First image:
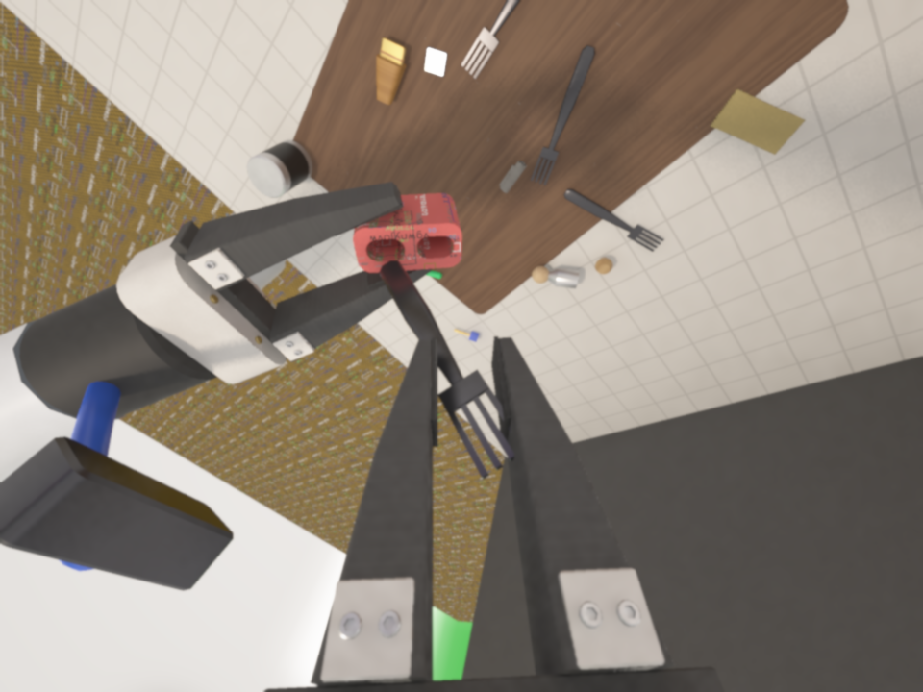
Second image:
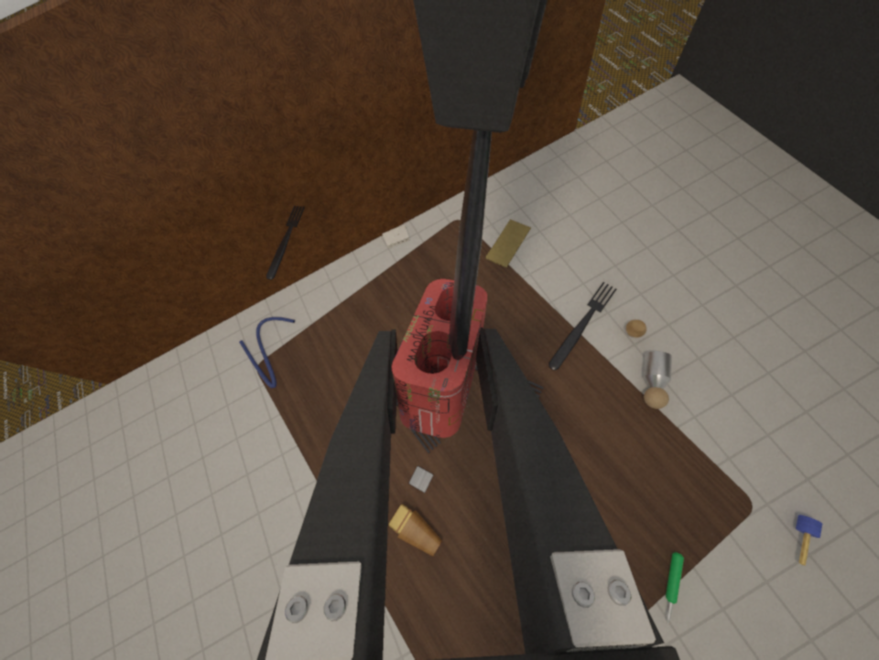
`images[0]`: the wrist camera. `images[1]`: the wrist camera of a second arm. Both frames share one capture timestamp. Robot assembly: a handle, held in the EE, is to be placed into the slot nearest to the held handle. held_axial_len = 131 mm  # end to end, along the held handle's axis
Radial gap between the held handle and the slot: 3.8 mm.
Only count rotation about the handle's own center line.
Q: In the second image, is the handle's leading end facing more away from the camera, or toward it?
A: Away
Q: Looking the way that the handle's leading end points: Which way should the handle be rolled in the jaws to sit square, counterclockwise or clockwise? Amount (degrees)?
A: Clockwise, 22°
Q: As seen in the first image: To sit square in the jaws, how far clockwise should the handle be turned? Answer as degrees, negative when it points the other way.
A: +22
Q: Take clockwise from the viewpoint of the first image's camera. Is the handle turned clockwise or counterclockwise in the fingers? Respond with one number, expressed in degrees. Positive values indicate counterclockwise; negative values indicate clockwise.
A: +22
